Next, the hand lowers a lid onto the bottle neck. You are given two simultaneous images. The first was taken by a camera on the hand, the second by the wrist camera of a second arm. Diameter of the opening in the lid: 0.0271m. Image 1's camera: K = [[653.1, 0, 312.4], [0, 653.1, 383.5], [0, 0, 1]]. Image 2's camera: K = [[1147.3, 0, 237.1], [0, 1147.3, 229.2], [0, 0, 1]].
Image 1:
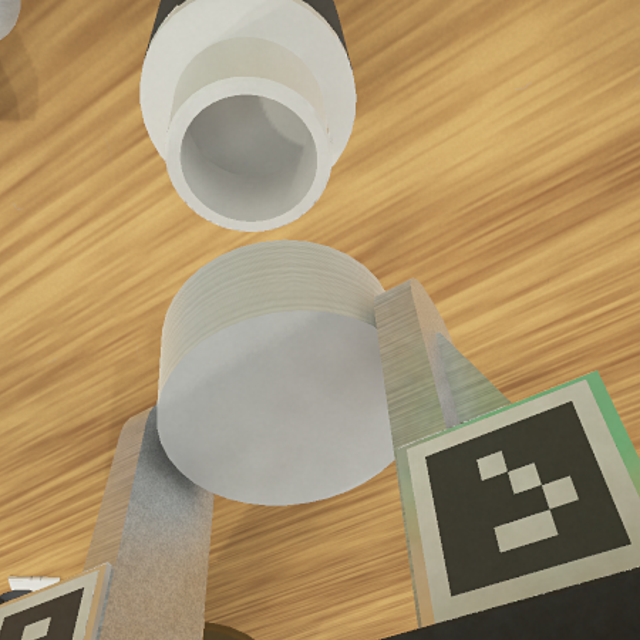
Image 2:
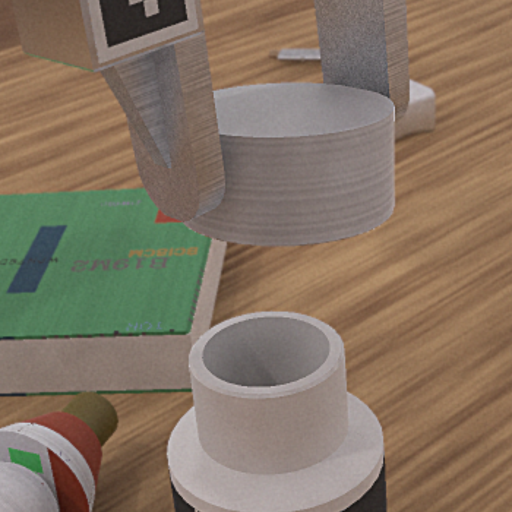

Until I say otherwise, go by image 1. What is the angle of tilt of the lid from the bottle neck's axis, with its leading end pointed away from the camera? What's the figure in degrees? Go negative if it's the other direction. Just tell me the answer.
+6.4
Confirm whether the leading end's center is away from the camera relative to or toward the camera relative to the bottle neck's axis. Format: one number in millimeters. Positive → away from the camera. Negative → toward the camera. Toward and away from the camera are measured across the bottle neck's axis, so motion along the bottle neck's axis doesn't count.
+10.1
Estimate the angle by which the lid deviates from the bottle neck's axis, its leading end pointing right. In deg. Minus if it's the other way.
-3.8
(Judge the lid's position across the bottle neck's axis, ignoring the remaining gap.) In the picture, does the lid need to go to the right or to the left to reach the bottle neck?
It needs to go to the left.
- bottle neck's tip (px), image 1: (249,163)
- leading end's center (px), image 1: (280,343)
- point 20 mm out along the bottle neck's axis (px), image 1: (249,236)
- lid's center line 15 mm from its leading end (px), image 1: (292,418)
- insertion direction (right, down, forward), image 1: [-0.06, -0.73, 0.68]
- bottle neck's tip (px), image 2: (265,350)
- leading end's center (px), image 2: (285,208)
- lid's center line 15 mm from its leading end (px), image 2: (282,110)
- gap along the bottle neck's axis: 30.6 mm
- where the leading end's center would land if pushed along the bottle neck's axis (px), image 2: (299,379)
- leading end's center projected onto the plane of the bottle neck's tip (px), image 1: (275,218)
